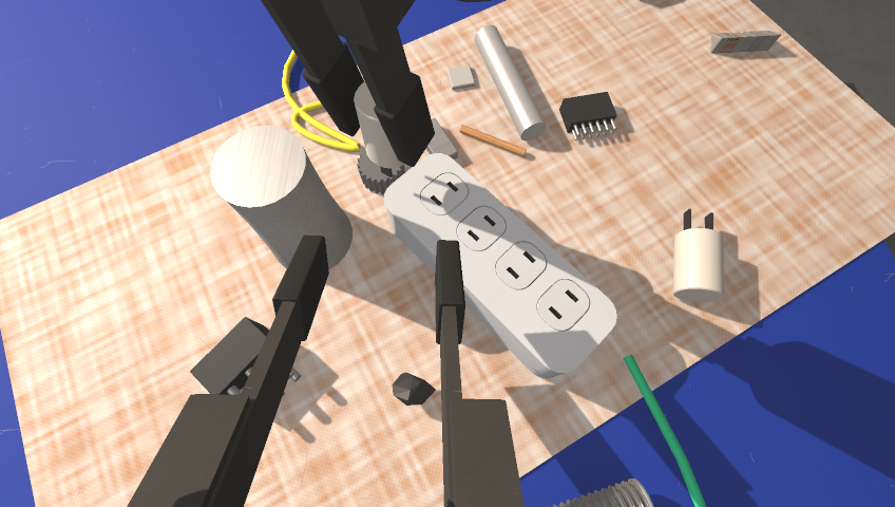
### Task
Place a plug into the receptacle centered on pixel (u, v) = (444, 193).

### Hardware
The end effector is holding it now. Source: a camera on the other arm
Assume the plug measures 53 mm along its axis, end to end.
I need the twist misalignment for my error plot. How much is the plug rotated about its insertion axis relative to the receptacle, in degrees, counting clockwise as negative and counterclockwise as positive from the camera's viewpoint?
15°

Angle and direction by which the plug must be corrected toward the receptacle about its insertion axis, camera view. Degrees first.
15° clockwise

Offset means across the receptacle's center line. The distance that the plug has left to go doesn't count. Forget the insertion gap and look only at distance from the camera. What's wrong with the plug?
Too far from the camera.

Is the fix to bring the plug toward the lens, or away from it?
Toward the lens, 14 mm.

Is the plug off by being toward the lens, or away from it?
Away from the lens, 14 mm.

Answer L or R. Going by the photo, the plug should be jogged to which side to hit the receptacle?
R

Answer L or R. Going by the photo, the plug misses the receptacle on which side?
L
